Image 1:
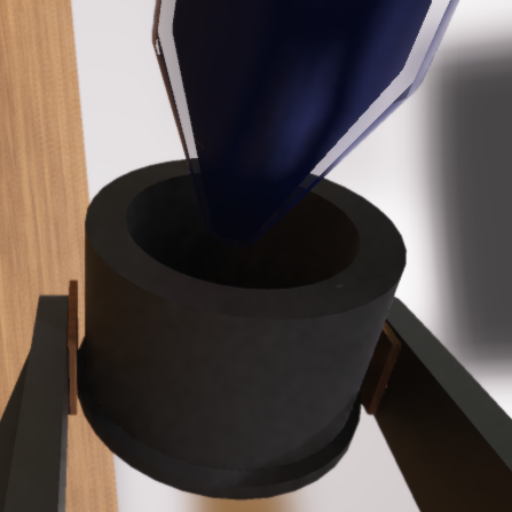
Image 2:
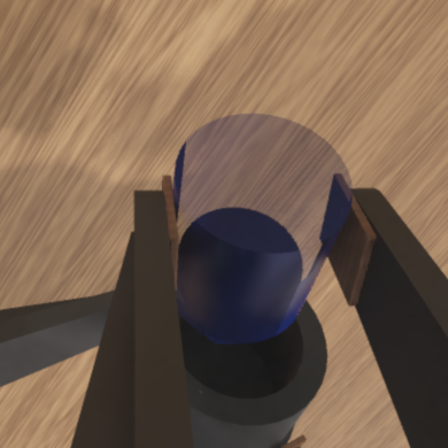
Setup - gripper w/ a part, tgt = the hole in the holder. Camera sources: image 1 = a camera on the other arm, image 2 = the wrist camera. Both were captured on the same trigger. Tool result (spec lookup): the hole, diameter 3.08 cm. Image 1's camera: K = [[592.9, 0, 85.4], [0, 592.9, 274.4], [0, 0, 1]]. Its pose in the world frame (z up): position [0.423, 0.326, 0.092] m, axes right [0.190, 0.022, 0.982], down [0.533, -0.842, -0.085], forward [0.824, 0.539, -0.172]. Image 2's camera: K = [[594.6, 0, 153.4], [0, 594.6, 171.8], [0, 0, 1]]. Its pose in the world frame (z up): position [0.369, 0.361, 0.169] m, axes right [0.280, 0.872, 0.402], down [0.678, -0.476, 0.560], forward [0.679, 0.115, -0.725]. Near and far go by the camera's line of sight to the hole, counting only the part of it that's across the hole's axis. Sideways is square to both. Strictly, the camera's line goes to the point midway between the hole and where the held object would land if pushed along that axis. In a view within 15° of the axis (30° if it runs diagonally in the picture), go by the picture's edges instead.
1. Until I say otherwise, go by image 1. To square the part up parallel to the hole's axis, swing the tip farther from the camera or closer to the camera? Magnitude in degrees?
7° closer

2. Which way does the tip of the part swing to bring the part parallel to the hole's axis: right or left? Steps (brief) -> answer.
Tip at (232, 230)
20 mm back along its center line: (272, 85)
If it were straight, that would be at (257, 75)
The difference has a component of 15.9 px right
At about 9.49 px/mm, that's 15.9 / 9.49 = 1.7 mm
Its rear end leans asin(1.7 / 20) = 5° that way, so its tip points left
Answer: Right

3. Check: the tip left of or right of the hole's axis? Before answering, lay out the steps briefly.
Tip at (232, 230), hole at (238, 221)
Gap along the axis ≈ 0.7 mm
Pushed straight in, it lands at (231, 235)
Its miss has a component of 5.2 px left
Scale that way ≈ 7.71 px/mm
Offset = 5.2 / 7.71 = 0.7 mm
Answer: Left

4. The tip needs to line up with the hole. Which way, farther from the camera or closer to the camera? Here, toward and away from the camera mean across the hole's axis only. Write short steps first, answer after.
Image 1: tip at (232, 230), hole at (238, 221)
Image 2: tip at (220, 329), hole at (236, 332)
Let g be the gap along the axis, d the offset away from image 1's camera, and s the offset to the right in image 1
s ≈ -0.7 mm
In image 1 it looks -1.3 mm out along the axis: 0.87 g + 0.49 d = -1.3
In image 2 it looks -3.4 mm across the axis (right is positive): 0.78 d + 0.62 s = -3.4
Solving: g = 0.6 mm, d = -3.8 mm
Answer: Farther

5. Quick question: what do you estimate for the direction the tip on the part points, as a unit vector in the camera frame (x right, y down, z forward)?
[-0.04, 0.72, 0.69]

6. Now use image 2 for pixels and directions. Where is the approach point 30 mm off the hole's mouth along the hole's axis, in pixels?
(273, 250)

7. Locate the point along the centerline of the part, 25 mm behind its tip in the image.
(235, 274)

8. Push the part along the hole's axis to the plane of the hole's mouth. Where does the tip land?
(219, 331)

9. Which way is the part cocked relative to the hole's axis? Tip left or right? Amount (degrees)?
3° right

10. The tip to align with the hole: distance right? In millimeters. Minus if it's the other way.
3.5

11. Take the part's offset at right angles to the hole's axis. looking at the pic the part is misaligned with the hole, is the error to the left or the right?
to the left
